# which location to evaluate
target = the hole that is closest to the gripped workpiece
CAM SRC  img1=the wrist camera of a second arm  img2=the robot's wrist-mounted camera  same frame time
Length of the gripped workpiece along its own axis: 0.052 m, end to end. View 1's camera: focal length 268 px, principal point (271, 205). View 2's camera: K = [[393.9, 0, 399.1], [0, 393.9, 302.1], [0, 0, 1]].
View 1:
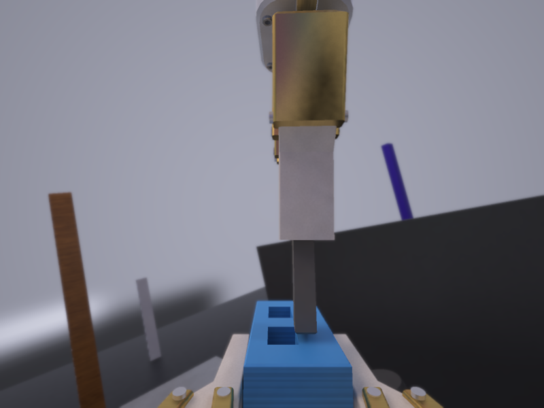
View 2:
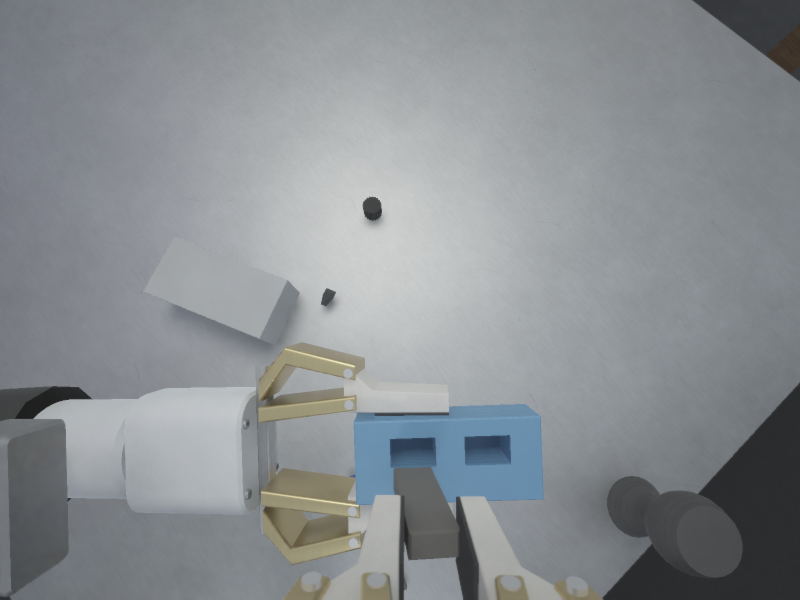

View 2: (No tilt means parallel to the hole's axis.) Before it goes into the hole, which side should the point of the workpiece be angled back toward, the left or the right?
It should be angled back toward the right.
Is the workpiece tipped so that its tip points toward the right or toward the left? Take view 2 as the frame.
Its tip points toward the left.
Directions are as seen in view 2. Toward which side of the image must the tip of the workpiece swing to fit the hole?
Right
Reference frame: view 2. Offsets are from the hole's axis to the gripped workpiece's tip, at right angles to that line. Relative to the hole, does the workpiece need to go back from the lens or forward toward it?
Forward toward the lens, 9.9 mm.
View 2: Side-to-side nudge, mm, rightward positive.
1.2 mm
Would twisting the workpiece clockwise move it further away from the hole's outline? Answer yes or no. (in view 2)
Yes
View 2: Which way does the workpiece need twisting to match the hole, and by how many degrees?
Counterclockwise, 2°
